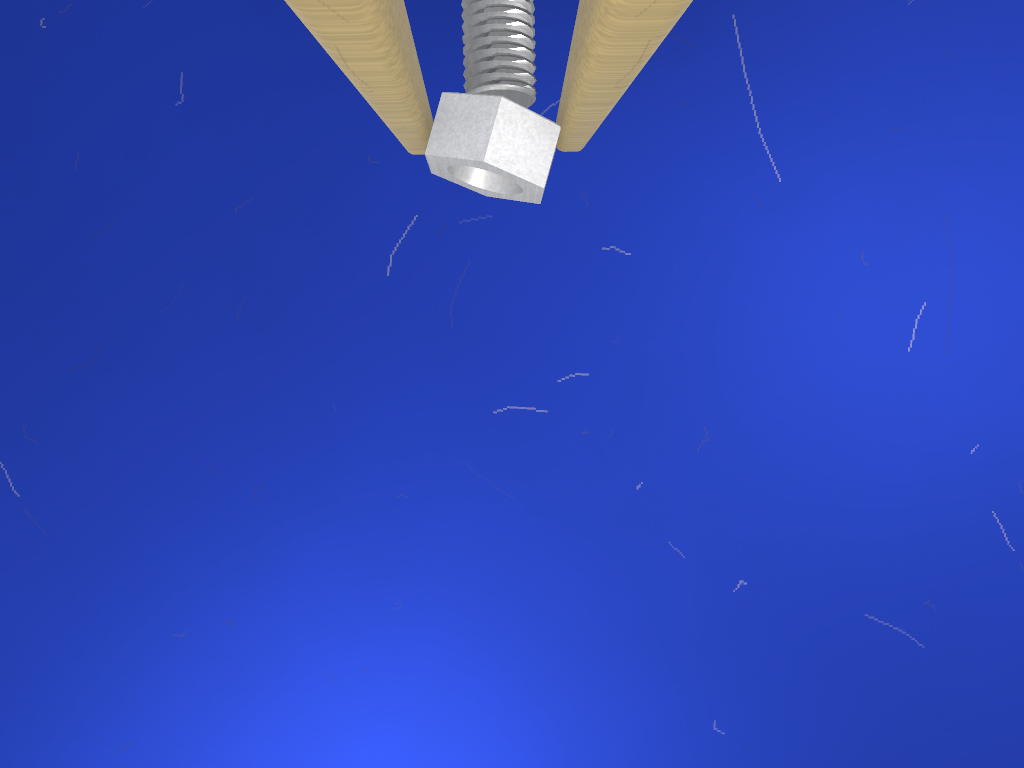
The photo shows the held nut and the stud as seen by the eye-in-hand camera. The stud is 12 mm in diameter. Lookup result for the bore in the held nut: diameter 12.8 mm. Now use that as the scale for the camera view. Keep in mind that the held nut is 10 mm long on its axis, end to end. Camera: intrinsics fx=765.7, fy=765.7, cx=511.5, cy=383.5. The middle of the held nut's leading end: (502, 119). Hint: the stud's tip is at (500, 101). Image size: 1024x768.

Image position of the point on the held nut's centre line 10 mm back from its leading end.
(485, 179)
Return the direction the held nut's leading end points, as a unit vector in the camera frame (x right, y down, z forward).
[0.27, -0.96, -0.01]
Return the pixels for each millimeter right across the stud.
6.2
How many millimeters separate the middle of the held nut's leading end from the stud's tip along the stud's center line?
2.9 mm
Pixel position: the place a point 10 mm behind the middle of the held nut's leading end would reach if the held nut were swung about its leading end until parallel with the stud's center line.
(503, 181)
